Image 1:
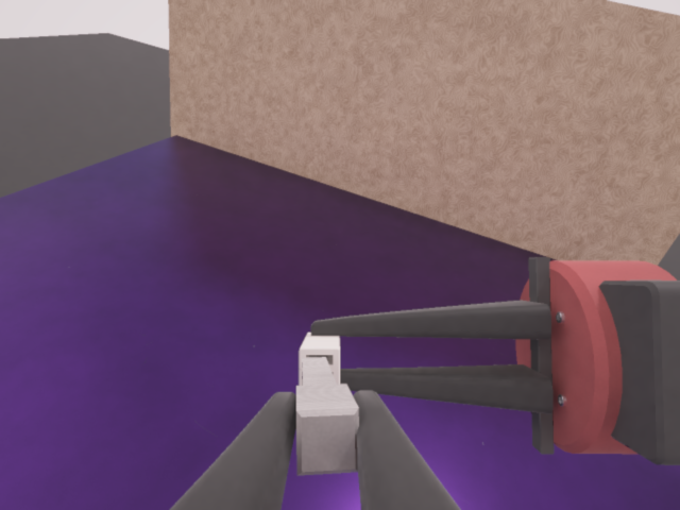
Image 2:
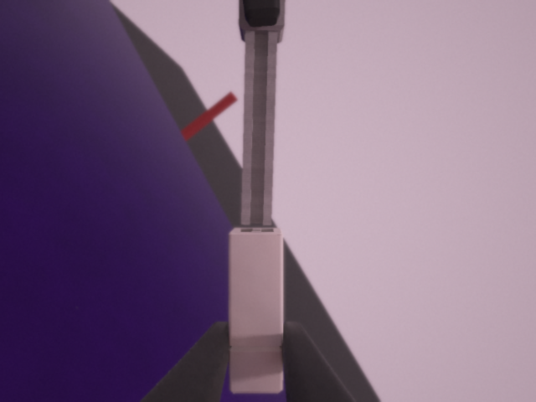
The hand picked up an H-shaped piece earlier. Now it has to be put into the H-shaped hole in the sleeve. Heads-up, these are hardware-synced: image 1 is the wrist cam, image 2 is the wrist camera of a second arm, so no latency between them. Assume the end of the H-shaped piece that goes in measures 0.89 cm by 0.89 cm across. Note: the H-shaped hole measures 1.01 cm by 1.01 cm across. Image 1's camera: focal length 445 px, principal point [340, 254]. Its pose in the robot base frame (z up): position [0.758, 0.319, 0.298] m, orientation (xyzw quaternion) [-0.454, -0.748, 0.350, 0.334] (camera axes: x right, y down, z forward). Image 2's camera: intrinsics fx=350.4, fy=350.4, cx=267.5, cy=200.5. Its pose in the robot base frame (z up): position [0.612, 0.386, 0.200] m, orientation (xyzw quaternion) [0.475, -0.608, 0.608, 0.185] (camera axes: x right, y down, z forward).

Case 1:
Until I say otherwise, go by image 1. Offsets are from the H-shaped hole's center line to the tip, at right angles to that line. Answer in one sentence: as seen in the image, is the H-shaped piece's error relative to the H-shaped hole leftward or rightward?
Its error is leftward.
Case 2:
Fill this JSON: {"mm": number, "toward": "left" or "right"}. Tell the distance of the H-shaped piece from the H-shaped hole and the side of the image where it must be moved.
{"mm": 2.0, "toward": "right"}
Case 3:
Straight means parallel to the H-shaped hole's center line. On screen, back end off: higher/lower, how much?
Higher, 2°
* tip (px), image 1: [313, 369]
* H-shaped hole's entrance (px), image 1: [319, 368]
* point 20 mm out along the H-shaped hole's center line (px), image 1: [317, 381]
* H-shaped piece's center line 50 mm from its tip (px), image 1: [321, 405]
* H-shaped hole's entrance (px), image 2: [256, 230]
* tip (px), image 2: [256, 222]
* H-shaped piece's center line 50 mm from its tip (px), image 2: [261, 51]
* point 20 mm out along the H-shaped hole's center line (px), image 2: [256, 163]
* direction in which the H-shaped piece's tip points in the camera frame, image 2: [-0.03, 0.99, 0.11]
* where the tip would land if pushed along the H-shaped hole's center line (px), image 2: [256, 229]
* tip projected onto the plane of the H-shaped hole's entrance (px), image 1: [314, 368]
